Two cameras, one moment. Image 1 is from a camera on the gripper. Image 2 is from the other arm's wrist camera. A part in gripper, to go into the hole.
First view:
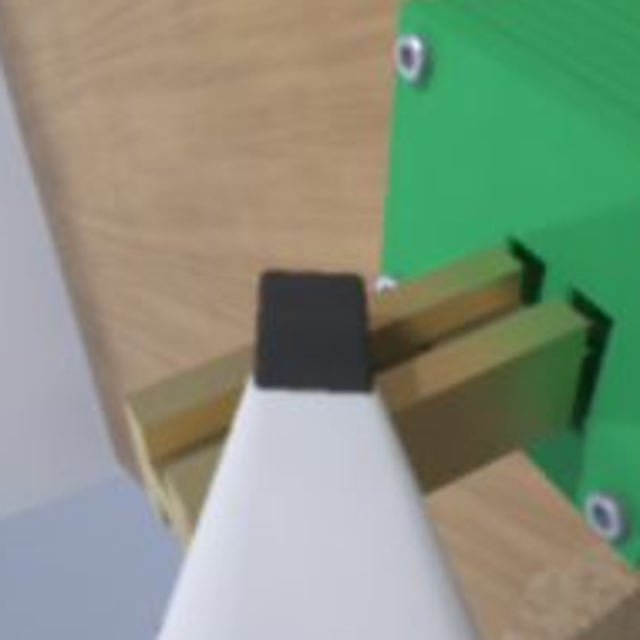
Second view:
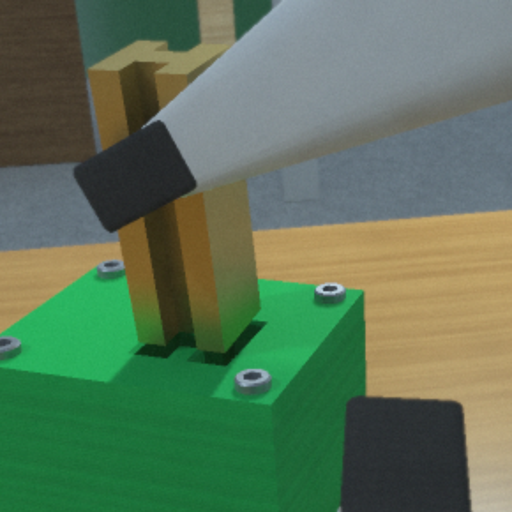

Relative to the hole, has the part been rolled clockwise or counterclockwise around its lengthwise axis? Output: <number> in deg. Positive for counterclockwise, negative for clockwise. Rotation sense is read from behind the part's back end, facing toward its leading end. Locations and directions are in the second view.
0

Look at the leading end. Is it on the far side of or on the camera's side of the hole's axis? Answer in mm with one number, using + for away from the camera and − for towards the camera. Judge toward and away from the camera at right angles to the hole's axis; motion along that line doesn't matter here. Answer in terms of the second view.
1.0

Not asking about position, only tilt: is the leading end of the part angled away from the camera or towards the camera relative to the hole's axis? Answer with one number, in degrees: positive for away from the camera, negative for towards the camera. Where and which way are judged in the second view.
4

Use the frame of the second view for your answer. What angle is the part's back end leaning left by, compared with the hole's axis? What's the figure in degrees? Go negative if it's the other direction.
2

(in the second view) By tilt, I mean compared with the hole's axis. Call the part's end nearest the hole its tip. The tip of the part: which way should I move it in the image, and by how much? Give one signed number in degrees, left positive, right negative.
2°

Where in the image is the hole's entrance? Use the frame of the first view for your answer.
(543, 335)

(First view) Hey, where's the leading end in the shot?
(532, 333)

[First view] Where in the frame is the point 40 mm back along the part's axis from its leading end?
(244, 464)

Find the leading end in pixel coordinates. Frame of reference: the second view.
(201, 325)

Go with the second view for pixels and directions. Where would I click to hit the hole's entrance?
(199, 337)

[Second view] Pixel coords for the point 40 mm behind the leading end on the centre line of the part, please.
(169, 115)

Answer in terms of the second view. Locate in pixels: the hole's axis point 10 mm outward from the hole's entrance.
(194, 287)

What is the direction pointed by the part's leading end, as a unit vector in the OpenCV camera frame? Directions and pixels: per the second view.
[0.03, 0.83, 0.56]

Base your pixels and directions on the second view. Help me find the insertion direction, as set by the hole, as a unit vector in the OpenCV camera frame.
[0.01, 0.87, 0.50]

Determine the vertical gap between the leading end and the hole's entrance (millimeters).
2.0 mm

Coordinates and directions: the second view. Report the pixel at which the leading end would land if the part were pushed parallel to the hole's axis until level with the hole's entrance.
(202, 334)

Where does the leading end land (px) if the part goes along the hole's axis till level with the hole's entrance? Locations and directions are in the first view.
(545, 328)

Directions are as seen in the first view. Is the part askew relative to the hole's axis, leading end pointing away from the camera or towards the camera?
towards

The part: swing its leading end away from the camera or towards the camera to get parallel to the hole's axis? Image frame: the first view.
away

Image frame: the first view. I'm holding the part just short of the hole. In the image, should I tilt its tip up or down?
Down
